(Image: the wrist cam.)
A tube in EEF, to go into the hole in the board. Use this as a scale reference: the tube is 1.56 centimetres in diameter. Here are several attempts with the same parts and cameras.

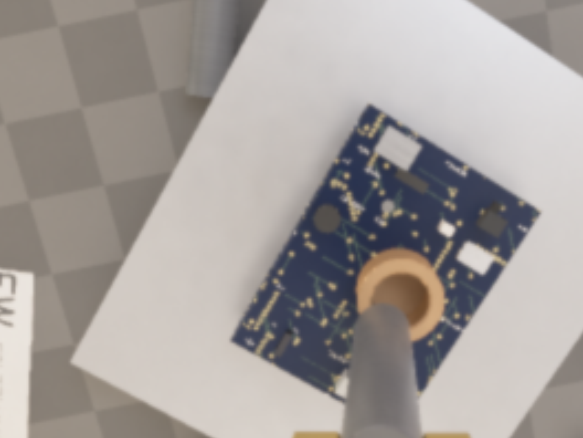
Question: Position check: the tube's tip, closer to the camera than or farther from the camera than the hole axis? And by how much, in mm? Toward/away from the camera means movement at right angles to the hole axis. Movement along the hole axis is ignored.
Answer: 6.7 mm farther
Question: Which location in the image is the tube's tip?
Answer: x=382, y=330
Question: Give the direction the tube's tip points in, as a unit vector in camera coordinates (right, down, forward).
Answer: [0.01, -0.23, 0.97]
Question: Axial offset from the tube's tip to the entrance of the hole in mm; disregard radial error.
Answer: 1.4 mm

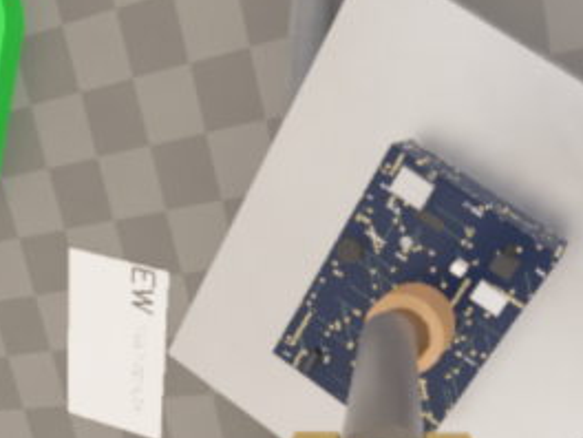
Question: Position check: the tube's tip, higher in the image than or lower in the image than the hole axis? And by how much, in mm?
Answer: 1.9 mm higher
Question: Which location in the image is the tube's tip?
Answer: x=388, y=337
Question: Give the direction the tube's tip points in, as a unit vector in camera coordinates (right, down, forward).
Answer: [0.03, -0.20, 0.98]
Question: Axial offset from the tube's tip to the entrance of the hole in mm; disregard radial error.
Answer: 8.6 mm

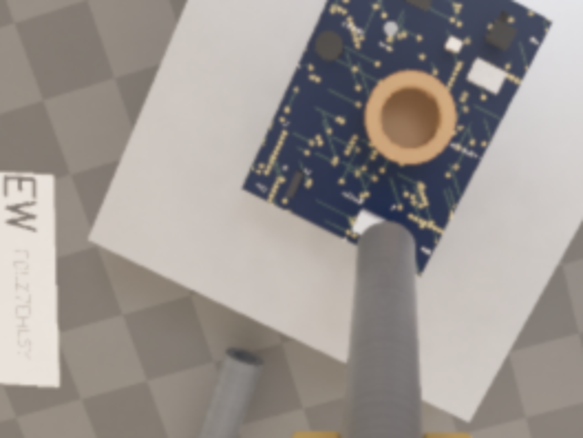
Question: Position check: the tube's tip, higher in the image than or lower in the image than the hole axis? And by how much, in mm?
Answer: 34.1 mm lower
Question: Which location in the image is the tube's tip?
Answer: x=385, y=247
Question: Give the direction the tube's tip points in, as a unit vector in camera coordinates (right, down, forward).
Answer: [0.02, -0.53, 0.85]
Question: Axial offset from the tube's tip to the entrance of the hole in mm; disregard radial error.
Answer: Can't tell exactly from nearly end-on: roughly 0 to 14 mm. A side view would settle it.

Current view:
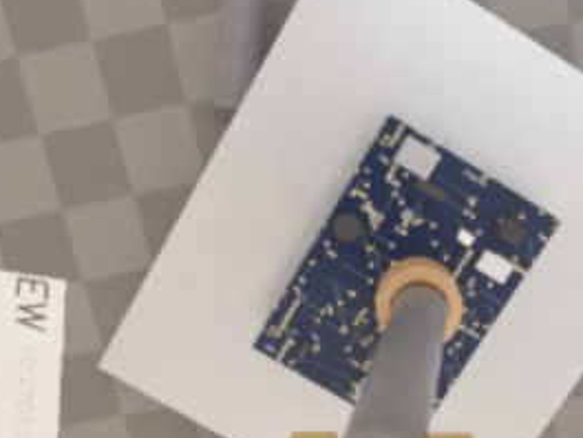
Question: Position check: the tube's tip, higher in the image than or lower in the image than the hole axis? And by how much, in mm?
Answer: 0.1 mm higher
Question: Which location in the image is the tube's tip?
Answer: x=420, y=312
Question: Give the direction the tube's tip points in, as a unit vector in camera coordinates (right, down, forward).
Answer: [0.15, -0.29, 0.95]
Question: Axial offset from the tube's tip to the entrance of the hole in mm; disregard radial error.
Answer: Can't tell exactly from nearly end-on: roughly 0 to 9 mm. A side view would settle it.

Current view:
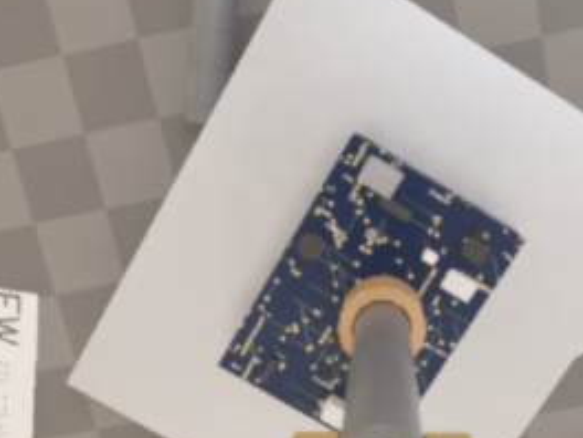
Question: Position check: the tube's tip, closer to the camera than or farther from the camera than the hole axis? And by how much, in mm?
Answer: 0.0 mm
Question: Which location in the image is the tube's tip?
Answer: x=382, y=330
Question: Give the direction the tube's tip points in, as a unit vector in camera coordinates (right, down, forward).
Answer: [0.01, -0.23, 0.97]
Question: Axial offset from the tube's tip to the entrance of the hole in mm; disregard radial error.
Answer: 0.7 mm

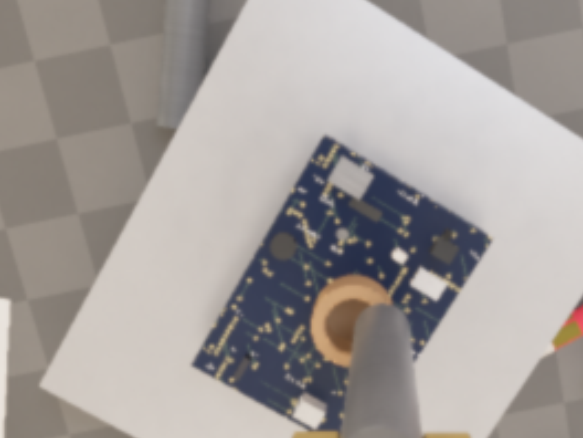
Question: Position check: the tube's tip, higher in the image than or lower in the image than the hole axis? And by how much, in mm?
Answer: 0.4 mm higher
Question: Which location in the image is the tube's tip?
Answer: x=382, y=330
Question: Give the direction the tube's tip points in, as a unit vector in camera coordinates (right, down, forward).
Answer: [0.01, -0.23, 0.97]
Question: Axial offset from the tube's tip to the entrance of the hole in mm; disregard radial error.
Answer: Can't tell exactly from nearly end-on: roughly 0 to 11 mm. A side view would settle it.
